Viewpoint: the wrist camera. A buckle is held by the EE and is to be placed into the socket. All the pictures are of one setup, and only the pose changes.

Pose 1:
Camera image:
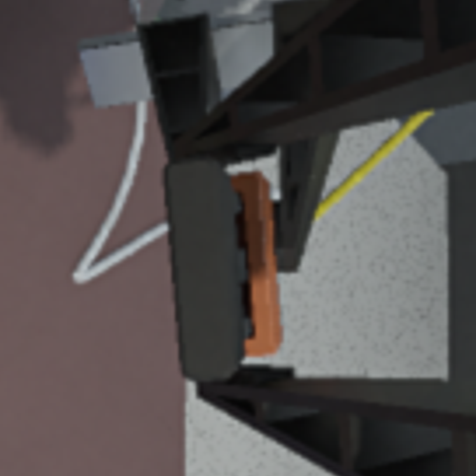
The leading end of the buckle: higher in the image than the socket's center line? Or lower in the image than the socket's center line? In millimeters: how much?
0.0 mm
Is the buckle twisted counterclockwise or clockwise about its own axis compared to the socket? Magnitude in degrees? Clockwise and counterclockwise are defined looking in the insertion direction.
0°
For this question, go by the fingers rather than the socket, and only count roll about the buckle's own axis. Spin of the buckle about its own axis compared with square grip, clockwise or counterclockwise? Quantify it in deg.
0°
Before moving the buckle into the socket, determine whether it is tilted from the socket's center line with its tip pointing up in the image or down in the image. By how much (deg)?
0°
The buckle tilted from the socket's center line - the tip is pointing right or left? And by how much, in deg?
0°
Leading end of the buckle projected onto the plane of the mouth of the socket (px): (234,266)

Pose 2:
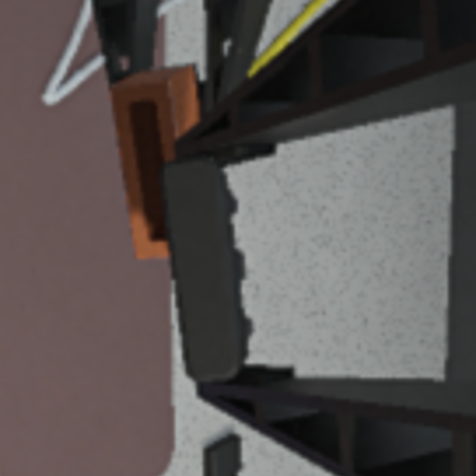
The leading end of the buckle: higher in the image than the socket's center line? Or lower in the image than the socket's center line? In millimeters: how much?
15.1 mm lower
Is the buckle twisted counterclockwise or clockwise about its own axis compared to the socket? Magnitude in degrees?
2° counterclockwise
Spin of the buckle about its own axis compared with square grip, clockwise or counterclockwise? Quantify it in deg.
2° counterclockwise
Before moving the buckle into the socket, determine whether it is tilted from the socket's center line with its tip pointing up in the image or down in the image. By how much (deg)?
16° down
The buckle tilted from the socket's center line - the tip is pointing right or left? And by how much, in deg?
0°
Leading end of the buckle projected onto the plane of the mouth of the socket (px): (242,243)
